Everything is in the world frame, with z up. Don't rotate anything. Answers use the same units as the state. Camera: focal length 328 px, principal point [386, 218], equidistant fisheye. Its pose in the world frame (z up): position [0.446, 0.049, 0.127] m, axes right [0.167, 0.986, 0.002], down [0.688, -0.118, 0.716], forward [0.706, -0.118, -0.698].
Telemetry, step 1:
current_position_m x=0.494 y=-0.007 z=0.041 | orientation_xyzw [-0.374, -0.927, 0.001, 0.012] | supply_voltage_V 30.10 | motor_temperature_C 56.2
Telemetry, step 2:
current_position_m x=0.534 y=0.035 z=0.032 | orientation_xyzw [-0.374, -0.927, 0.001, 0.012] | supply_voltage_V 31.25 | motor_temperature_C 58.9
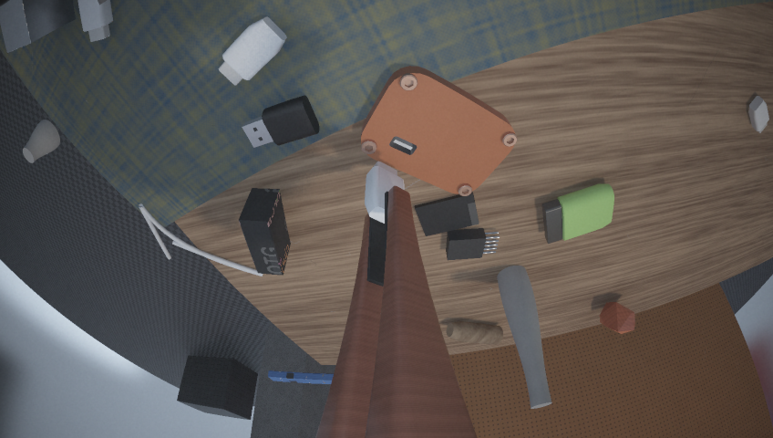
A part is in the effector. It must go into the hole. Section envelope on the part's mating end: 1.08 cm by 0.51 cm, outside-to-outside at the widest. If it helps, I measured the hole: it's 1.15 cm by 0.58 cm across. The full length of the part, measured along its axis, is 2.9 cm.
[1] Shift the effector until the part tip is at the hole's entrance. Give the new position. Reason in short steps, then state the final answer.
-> Now at x=0.534 y=0.035 z=0.032
Move by x=-0.010 y=0.010 z=-0.002
x: 0.534 - 0.010 = 0.524
y: 0.035 + 0.010 = 0.045
z: 0.032 - 0.002 = 0.030
Final answer: x=0.524 y=0.045 z=0.030
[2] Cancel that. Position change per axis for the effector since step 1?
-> x=0.040 y=0.042 z=-0.009
